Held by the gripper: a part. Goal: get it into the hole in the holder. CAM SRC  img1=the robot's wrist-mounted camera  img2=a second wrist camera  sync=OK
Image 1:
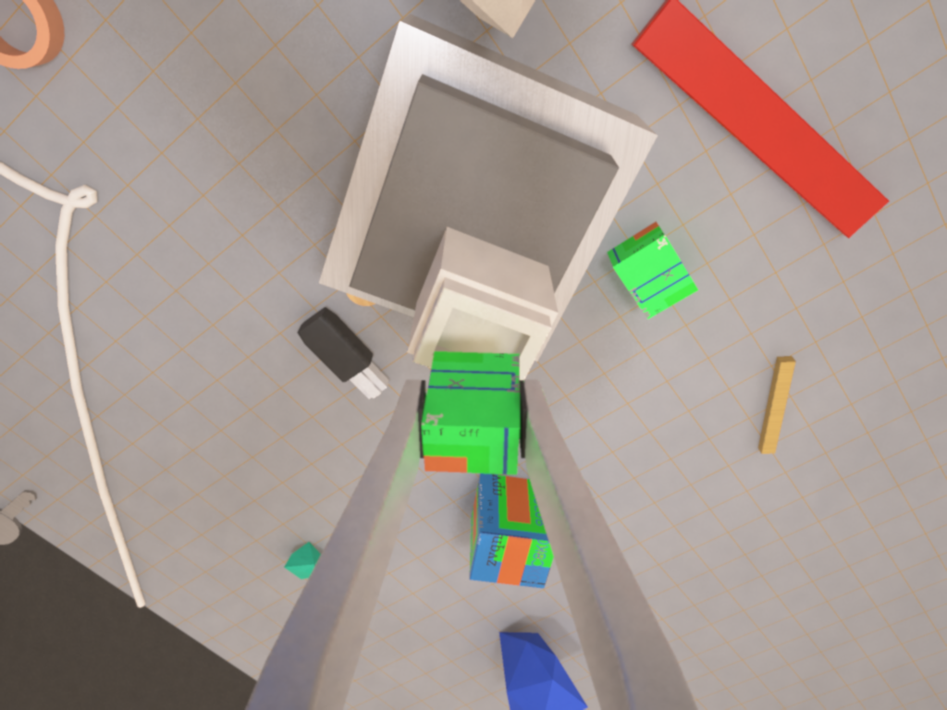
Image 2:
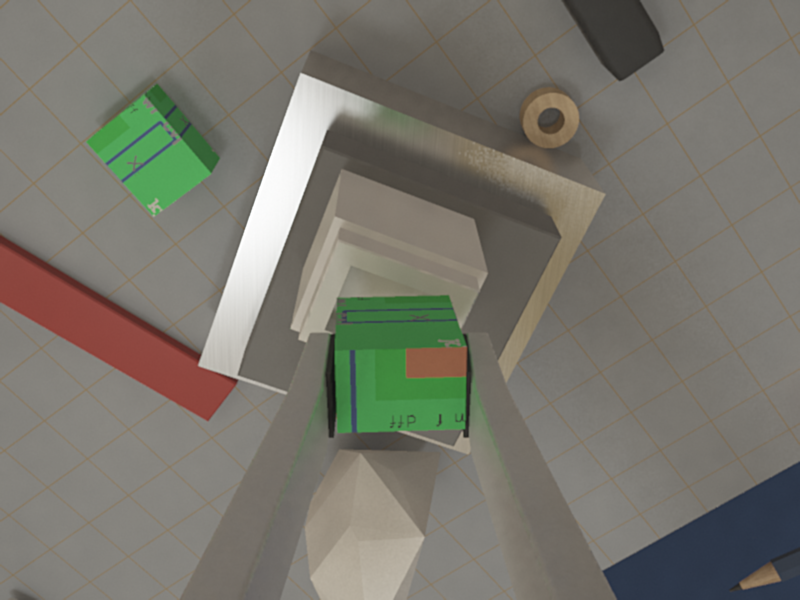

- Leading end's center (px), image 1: [476, 375]
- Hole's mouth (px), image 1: [480, 345]
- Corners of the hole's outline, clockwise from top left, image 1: [452, 307], [530, 335], [507, 381], [432, 355]
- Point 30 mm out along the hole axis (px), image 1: [480, 401]
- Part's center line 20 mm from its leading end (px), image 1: [472, 422]
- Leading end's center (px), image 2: [393, 332]
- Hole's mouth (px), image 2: [388, 316]
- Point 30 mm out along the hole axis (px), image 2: [388, 383]
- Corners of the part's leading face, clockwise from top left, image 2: [336, 297], [448, 294], [447, 366], [338, 369]
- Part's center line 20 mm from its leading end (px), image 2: [398, 368]
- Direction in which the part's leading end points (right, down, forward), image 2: [-0.06, -0.32, 0.94]
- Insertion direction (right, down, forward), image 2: [-0.02, -0.43, 0.90]
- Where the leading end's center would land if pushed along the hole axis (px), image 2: [392, 306]
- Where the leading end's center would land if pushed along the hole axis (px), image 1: [477, 352]

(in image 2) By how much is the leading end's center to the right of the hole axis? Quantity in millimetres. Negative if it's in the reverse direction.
1.1

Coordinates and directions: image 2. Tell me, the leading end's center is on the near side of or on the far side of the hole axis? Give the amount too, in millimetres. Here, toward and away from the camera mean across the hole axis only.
Near side, 2.5 mm

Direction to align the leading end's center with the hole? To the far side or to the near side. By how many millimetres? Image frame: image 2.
Far side, 2.5 mm

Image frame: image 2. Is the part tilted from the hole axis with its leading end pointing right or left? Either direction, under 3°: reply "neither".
neither

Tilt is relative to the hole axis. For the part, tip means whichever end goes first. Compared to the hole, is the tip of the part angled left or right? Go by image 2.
Left.

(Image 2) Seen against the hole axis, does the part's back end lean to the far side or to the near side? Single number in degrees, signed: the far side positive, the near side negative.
-7

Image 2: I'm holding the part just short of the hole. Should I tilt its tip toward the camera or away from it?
Toward the camera.

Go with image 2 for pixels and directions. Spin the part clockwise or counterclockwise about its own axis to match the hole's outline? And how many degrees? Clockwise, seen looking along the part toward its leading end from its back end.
Clockwise, 22°
